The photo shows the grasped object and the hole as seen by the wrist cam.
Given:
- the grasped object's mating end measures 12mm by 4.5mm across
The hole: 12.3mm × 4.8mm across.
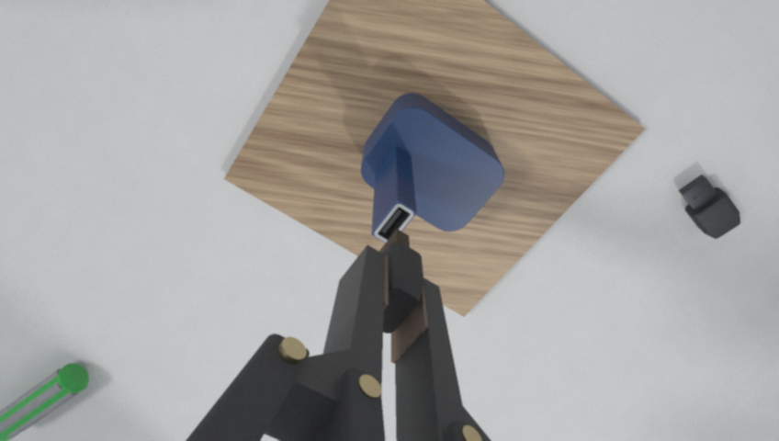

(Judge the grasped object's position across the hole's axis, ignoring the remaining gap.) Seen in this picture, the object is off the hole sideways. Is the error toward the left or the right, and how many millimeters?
Toward the left, 1 mm
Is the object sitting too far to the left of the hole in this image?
Yes
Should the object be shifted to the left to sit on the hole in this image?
No
